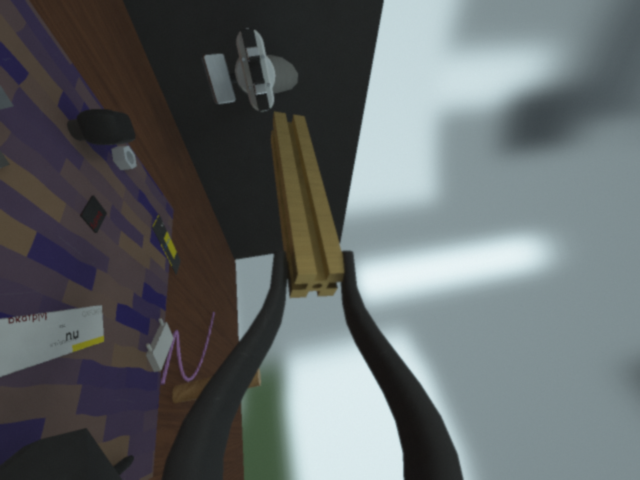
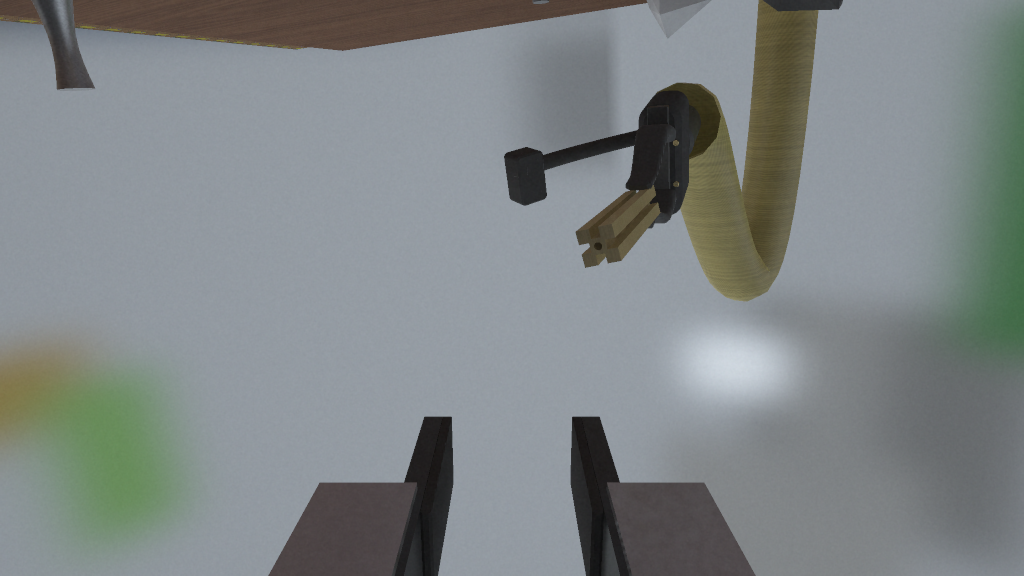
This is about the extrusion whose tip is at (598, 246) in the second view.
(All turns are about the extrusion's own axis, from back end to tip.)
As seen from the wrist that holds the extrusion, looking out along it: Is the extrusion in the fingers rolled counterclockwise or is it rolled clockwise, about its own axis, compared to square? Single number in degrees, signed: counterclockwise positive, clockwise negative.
-13

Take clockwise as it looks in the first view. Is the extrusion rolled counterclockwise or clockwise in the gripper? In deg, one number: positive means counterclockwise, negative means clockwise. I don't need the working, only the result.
-13
